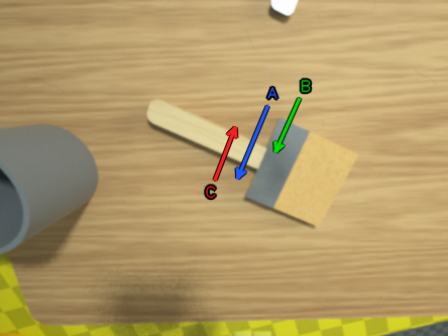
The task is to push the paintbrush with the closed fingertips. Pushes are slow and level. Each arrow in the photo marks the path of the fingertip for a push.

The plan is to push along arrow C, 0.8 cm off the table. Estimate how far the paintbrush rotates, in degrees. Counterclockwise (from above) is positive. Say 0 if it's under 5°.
-21
